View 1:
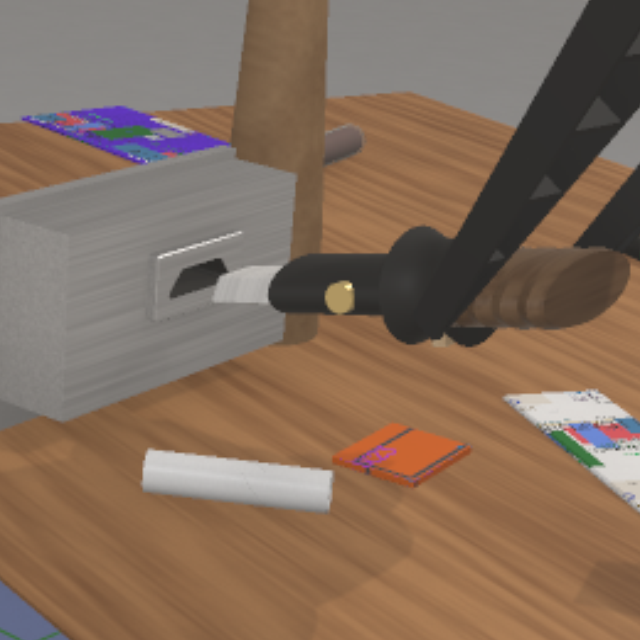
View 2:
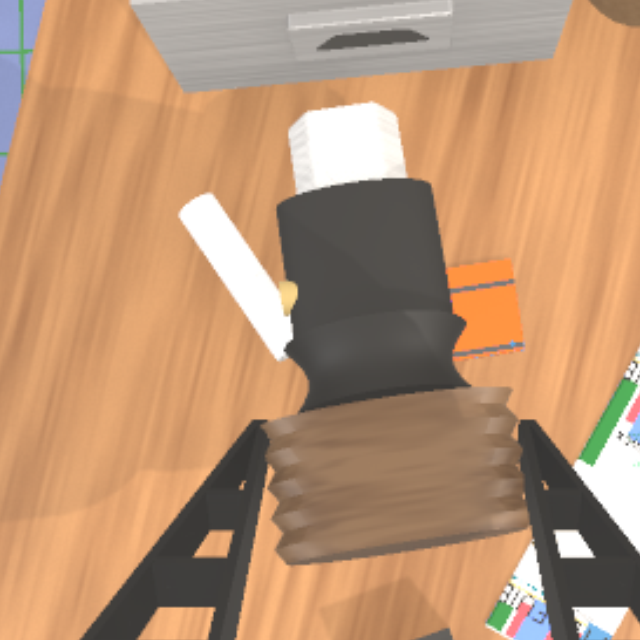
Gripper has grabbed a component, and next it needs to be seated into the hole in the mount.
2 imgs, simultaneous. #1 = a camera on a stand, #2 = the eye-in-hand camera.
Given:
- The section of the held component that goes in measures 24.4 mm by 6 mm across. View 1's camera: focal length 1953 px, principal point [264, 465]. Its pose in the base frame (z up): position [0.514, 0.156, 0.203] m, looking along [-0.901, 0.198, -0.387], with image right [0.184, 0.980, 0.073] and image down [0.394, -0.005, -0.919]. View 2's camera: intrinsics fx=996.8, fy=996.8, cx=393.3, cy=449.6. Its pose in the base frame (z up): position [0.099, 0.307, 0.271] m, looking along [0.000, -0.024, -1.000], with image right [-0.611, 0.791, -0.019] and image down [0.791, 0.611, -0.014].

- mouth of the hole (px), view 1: [200, 276]
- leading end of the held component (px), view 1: [236, 282]
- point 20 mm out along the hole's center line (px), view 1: [261, 294]
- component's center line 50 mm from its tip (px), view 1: [409, 284]
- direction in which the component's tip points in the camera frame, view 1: [-0.84, -0.07, 0.55]
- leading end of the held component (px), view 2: [341, 114]
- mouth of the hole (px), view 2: [372, 38]
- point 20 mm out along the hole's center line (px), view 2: [379, 127]
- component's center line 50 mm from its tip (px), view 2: [373, 326]
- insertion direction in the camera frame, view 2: [-0.09, -1.00, 0.02]
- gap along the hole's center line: 17.9 mm
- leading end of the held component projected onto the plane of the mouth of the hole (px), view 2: [334, 33]
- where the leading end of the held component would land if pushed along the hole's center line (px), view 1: [182, 265]

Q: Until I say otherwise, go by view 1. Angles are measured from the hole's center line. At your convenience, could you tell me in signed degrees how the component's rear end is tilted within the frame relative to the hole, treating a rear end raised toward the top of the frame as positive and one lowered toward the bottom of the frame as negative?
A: +12.9°

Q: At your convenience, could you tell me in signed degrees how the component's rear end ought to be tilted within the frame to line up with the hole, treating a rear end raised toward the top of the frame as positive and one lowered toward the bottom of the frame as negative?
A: -12.9°

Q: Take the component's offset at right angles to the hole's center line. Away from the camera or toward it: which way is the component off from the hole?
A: toward

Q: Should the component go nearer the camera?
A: No

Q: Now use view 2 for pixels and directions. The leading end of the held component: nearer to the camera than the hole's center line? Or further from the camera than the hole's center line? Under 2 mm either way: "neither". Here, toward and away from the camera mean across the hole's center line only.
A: nearer

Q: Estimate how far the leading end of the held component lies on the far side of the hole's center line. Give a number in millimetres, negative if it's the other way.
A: -4.5
